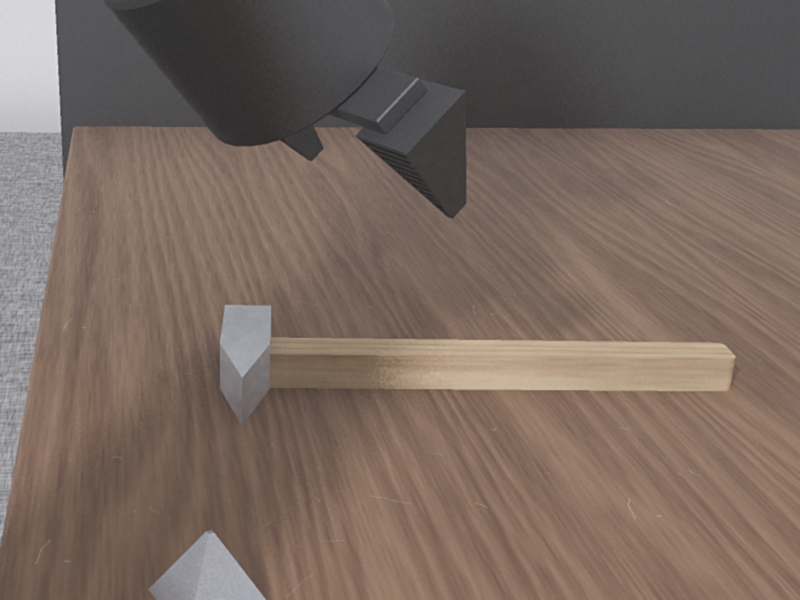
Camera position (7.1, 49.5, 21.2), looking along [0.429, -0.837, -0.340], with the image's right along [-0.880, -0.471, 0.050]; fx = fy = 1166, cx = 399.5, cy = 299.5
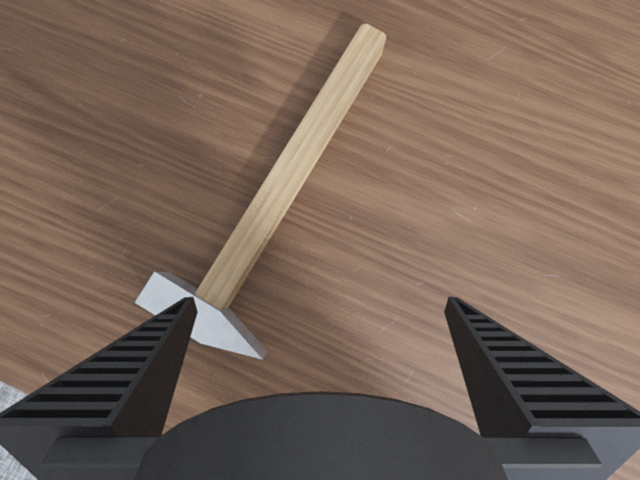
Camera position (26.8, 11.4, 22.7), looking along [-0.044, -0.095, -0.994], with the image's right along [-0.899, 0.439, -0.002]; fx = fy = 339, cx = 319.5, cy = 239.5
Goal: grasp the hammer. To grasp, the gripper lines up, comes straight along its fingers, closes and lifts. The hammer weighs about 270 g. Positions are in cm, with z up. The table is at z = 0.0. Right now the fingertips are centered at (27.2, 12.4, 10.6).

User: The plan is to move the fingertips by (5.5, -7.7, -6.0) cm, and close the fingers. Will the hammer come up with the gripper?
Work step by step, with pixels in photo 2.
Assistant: Open fingertips: (86, 211) and (249, 211)
Their height above the table: 4.7 cm
Way in: clear.
Between the pads: nothing. They close 3.8 cm to the side of it.
Answer: No

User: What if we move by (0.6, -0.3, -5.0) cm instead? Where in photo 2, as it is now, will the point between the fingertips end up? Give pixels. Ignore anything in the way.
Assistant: (307, 296)

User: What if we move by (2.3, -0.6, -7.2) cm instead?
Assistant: (279, 301)

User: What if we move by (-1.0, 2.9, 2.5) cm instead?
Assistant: (399, 392)

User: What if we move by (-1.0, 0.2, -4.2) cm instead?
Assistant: (341, 292)

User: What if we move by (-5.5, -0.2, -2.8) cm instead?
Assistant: (430, 240)

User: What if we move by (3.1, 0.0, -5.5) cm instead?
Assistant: (265, 322)

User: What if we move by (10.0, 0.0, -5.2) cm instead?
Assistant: (138, 385)

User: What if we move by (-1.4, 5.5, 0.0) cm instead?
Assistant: (430, 432)
